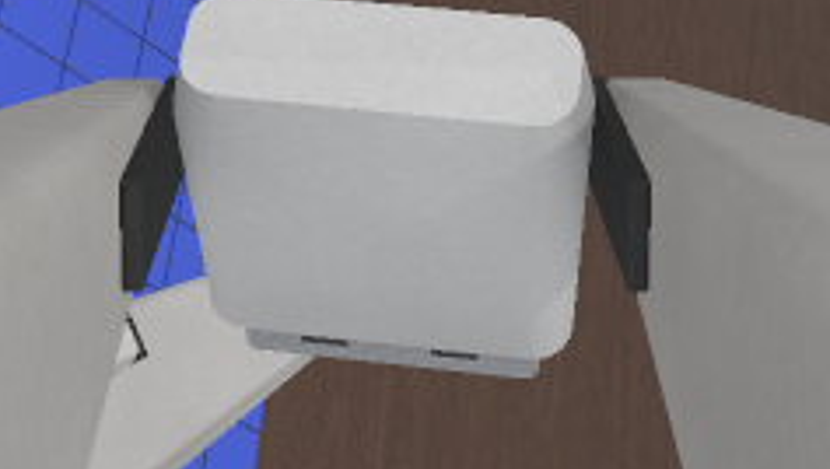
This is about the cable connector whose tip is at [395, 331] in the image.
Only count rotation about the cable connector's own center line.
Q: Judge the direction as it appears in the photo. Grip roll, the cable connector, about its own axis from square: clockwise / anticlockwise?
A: Clockwise
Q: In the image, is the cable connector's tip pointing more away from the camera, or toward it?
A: Away
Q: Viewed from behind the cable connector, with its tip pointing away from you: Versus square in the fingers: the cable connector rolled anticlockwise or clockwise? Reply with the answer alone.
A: Clockwise
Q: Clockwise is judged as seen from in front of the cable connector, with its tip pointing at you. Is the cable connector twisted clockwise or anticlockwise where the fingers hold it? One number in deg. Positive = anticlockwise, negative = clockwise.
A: 7.7
